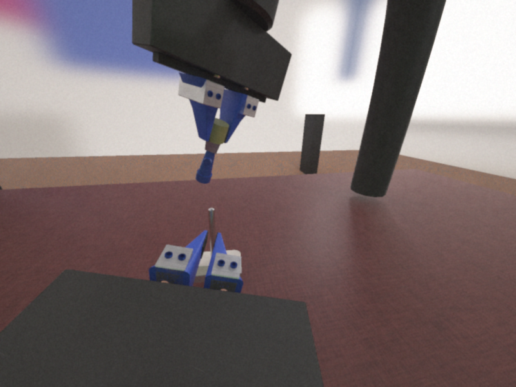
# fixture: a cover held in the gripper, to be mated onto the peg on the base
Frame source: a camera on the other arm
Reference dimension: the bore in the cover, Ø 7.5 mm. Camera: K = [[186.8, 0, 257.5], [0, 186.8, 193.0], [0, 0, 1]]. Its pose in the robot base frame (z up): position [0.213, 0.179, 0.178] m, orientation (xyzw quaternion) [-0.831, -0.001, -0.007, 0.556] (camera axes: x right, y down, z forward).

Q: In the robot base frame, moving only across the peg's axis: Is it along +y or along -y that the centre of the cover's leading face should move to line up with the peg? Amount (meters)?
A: Can't tell exactly from this view: somewhere between 0.0080 m -y and 0.0070 m +y. A closer look or another angle would help.
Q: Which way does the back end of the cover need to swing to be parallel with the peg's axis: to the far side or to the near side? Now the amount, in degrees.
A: Far side, 31°
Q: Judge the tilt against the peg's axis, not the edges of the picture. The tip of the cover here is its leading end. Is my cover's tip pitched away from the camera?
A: Yes.
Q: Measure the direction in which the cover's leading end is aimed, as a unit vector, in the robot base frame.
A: [-0.37, 0.21, -0.90]
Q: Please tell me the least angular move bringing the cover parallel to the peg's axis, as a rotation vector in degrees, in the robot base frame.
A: [-24, -23, 5]
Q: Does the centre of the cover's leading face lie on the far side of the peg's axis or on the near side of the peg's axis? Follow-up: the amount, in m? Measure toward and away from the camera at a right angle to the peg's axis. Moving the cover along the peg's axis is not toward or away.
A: Hard to tell from this view: probably between 0.0030 m to the near side and 0.0170 m to the far side. A closer look or another angle would help.
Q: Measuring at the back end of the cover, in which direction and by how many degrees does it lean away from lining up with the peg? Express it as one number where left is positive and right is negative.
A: -16°
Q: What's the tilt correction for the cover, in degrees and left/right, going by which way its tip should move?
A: 16° right
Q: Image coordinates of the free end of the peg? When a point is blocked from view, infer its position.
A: [211, 208]
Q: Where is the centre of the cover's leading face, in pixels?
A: [202, 179]
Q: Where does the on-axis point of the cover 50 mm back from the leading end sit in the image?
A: [214, 140]
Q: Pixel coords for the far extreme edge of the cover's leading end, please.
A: [203, 175]
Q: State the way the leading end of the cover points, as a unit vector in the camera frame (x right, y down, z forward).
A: [-0.39, 0.75, 0.54]
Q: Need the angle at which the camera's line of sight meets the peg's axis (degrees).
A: 76°
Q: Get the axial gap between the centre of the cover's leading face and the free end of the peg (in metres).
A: 0.0334 m
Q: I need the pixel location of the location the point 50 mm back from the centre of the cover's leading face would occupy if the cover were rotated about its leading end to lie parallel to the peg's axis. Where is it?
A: [200, 134]
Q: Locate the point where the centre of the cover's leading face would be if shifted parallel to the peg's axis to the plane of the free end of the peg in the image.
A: [204, 207]
